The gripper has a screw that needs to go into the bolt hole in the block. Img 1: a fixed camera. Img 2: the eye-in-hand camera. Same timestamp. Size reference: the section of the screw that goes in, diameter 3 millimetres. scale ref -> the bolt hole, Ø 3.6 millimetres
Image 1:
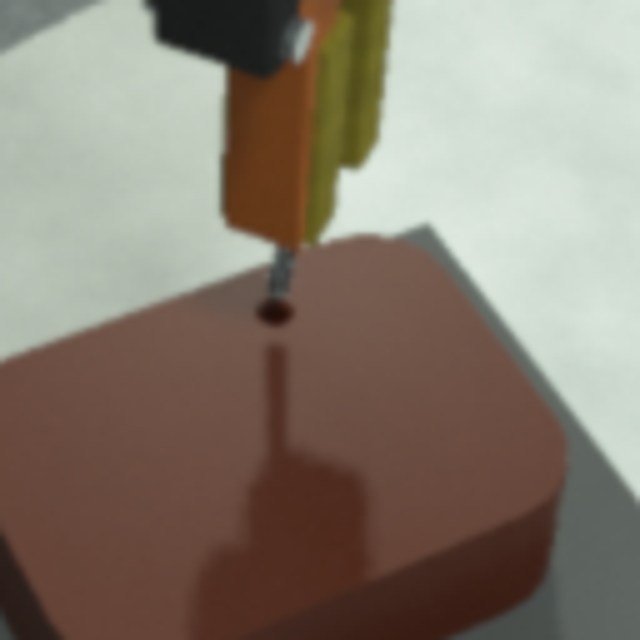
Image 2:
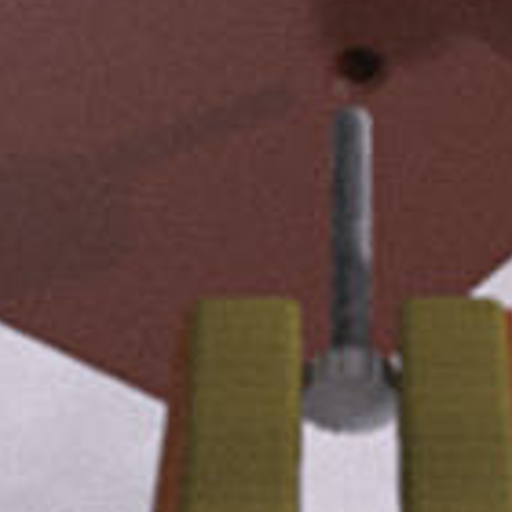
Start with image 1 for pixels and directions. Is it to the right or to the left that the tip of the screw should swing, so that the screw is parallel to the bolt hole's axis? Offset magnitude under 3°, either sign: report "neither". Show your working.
Tip at (278,290)
10 mm back along its center line: (286,240)
If it were straight, that would be at (280,237)
The difference has a component of 6.4 px to the right
At about 8.04 px/mm, that's 6.4 / 8.04 = 0.8 mm
Its back end leans asin(0.8 / 10) = 5° that way, so its tip points to the left
So: Right
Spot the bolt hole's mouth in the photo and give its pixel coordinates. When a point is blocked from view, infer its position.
(275,312)
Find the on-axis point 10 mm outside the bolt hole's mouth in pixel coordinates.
(277,260)
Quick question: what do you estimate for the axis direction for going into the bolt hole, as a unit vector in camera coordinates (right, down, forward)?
[-0.09, 0.71, 0.69]
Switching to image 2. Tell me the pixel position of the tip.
(351,119)
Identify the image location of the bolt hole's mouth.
(357,71)
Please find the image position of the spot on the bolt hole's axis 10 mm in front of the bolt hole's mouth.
(358,157)
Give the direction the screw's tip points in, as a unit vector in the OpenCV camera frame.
[0.00, -0.79, 0.61]
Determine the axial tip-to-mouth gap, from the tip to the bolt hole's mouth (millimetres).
5.1 mm
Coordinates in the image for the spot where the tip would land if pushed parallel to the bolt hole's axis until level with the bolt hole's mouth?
(350,76)
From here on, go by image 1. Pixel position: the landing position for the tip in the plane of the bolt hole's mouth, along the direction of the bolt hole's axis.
(276,316)
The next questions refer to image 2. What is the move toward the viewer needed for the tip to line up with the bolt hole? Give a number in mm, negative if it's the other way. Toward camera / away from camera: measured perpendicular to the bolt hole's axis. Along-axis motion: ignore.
0.5
